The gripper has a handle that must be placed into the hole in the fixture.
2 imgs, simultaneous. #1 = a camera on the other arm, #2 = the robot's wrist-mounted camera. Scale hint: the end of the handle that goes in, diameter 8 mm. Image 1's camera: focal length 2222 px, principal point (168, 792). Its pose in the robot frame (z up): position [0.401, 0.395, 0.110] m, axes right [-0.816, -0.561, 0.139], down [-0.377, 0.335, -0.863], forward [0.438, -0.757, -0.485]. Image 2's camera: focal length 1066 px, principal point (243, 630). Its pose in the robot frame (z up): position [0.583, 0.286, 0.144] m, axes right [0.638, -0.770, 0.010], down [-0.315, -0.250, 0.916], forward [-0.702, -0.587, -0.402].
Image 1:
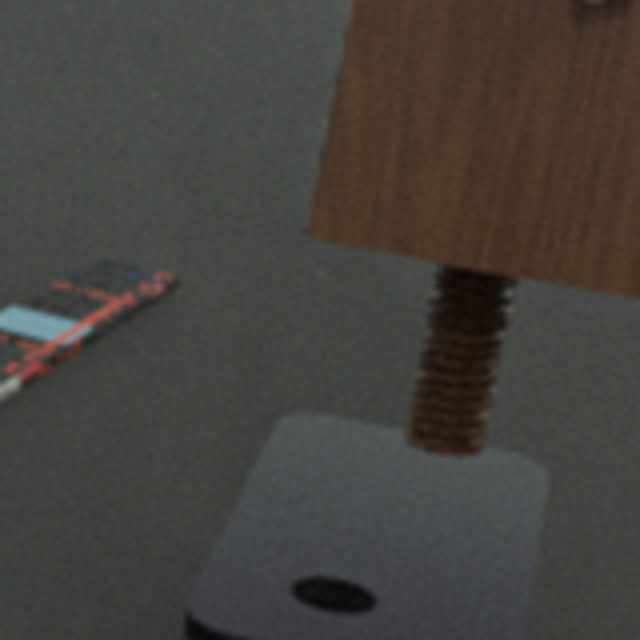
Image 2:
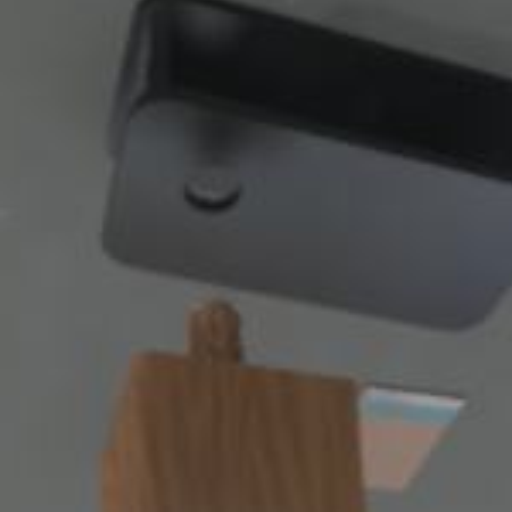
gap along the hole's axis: 17 mm
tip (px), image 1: (442, 444)
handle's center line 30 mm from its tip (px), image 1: (507, 124)
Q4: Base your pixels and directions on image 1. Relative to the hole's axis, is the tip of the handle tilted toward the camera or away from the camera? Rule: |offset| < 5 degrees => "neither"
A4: neither
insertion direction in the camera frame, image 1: [-0.14, 0.86, 0.49]
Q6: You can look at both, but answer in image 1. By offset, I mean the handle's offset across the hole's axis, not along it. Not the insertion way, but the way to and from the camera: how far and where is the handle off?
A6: 2 mm too far from the camera
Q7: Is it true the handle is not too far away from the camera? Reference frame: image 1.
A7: No
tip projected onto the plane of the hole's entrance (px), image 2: (214, 229)
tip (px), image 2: (214, 316)
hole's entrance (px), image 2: (212, 190)
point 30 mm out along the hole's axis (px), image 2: (211, 357)
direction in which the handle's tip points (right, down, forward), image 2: [-0.06, -0.92, 0.40]
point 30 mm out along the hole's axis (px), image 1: (391, 300)
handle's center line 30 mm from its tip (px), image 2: (224, 493)
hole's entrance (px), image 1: (334, 595)
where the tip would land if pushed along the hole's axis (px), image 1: (409, 601)
